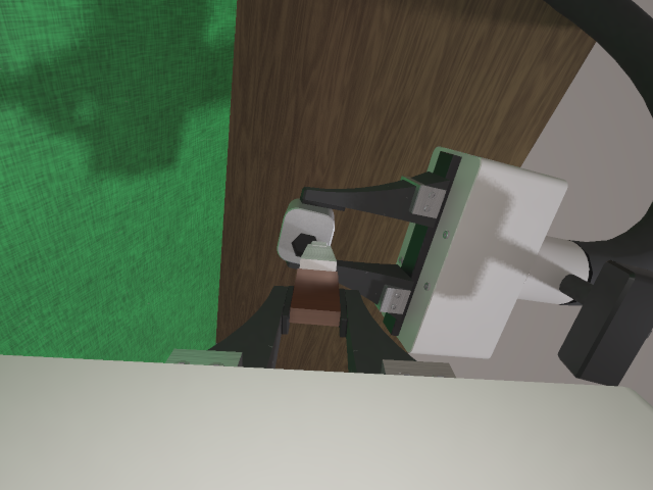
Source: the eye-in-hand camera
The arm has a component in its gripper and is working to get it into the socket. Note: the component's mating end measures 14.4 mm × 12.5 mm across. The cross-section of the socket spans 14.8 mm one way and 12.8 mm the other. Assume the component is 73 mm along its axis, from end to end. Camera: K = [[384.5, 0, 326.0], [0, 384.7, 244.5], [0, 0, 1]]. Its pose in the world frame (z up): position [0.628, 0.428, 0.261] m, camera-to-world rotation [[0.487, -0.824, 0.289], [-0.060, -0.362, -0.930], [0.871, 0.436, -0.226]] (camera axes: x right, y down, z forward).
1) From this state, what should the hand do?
Roll the component 9° clockwise, as seen from its tail end. Move the component 7.4 mm left and 1.3 mm closer to the camera. Then slide it straight in.

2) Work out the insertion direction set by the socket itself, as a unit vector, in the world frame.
[0.54, -0.76, -0.35]

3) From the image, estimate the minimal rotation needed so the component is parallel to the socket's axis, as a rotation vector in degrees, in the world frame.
[0, 0, 0]

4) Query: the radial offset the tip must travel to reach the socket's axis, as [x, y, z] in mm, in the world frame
[-2.0, 1.8, -7.0]

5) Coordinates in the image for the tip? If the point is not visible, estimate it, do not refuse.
[318, 250]

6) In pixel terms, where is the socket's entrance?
[305, 246]

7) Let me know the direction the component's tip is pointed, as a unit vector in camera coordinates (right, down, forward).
[0.00, -0.32, 0.95]

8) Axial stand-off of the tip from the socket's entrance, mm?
0.3 mm

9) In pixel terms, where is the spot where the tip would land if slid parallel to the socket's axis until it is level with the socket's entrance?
[318, 250]

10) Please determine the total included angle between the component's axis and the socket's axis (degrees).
0°
